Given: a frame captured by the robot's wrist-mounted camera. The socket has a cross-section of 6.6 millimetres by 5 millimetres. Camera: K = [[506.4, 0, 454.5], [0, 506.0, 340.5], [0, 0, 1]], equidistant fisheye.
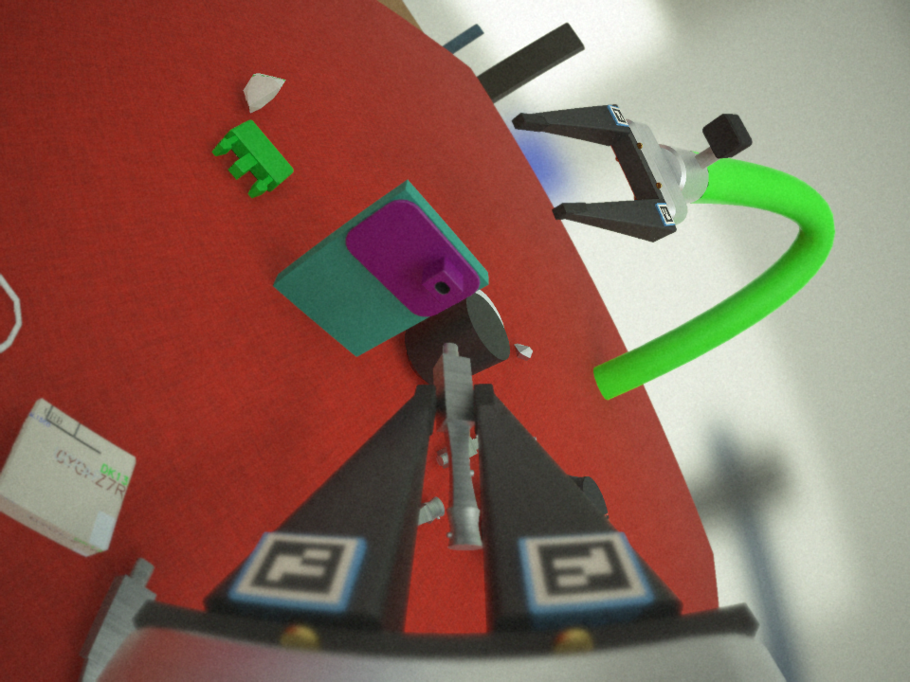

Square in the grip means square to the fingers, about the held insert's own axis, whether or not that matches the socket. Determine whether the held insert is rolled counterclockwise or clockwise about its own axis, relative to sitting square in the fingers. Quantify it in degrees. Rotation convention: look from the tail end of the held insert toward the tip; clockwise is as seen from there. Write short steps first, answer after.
Across its tip, its midline runs from (442, 344) to (457, 347)
Square in the fingers, that would run from (442, 346) to (457, 345)
So it's rolled about 24° clockwise
Final answer: Clockwise, 24°
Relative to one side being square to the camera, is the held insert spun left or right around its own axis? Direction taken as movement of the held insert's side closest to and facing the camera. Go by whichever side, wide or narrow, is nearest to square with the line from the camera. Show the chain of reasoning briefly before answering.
Across its tip, its midline runs from (442, 344) to (457, 347)
Square to the camera, that would run from (442, 346) to (457, 345)
So it's rolled about 25° right
Final answer: Right
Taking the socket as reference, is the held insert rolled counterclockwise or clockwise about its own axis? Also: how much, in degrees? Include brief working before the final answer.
Across its tip, its midline runs from (442, 344) to (457, 347)
Matched to the socket, that would run from (445, 342) to (454, 349)
So it's rolled about 31° counterclockwise
Final answer: Counterclockwise, 31°
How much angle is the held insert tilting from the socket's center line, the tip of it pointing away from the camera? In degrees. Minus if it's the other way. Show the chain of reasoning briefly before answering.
Tip at (450, 346)
50 mm back along its center line: (459, 469)
If it were straight, that would be at (446, 461)
The difference has a component of 9.0 px farther from the camera
At about 1.64 px/mm, that's 9.0 / 1.64 = 5.5 mm
Its tail end leans asin(5.5 / 50) = 6° that way, so its tip points closer to the camera
Final answer: -6
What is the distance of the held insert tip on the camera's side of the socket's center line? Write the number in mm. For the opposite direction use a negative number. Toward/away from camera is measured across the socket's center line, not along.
-4.8
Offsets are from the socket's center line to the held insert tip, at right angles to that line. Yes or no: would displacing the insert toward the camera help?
Yes
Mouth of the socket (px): (442, 288)
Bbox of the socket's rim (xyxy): [435, 282, 449, 293]
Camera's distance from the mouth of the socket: 20.7 cm
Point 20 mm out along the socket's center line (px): (440, 320)
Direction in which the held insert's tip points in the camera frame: [-0.07, -0.78, 0.63]
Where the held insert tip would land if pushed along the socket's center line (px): (451, 297)
